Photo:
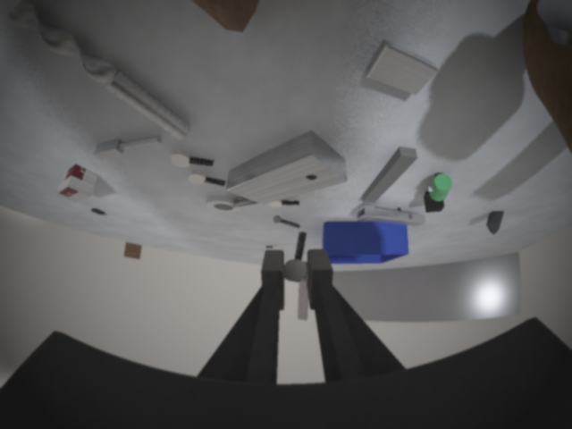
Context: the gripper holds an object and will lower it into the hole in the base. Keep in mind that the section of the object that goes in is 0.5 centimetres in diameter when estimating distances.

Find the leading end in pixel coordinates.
(303, 232)

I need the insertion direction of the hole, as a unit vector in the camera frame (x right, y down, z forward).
[0.04, -0.96, 0.29]

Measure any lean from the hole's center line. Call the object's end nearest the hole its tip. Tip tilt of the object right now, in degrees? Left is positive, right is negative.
-9°

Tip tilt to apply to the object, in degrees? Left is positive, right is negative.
+9°

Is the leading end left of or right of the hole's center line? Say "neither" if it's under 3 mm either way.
left

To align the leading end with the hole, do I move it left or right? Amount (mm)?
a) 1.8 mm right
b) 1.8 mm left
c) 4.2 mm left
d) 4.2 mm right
d

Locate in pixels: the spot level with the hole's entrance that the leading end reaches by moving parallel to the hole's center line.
(304, 186)

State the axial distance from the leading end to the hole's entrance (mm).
27.8 mm

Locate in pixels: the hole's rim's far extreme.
(311, 180)

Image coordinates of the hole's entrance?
(311, 177)

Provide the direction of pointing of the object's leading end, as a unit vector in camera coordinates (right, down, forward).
[0.19, -0.94, 0.27]

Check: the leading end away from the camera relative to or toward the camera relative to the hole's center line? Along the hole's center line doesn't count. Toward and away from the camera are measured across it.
away

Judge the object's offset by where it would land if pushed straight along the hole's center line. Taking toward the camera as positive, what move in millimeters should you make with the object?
11.4 mm

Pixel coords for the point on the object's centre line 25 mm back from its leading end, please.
(294, 277)
